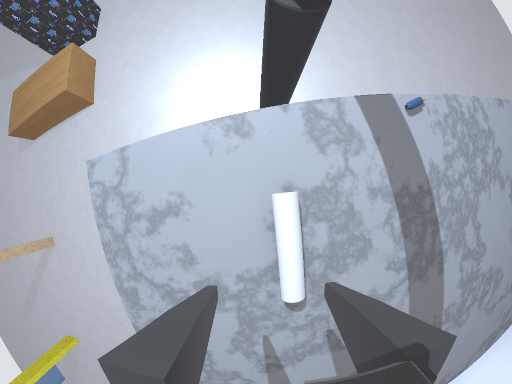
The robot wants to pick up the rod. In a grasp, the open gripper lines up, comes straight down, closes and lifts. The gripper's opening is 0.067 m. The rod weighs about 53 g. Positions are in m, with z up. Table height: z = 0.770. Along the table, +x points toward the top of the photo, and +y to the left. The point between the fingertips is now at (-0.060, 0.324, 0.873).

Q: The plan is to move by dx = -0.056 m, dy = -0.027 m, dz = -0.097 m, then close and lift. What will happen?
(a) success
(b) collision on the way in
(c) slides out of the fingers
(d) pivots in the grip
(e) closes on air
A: a

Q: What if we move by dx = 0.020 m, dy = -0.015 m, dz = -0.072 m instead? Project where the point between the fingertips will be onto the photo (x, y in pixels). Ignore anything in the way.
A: (282, 235)

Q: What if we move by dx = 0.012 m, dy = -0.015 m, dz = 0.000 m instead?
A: (296, 274)

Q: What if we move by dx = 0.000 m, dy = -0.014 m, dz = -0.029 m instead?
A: (288, 273)

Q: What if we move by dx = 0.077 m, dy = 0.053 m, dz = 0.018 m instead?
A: (169, 163)
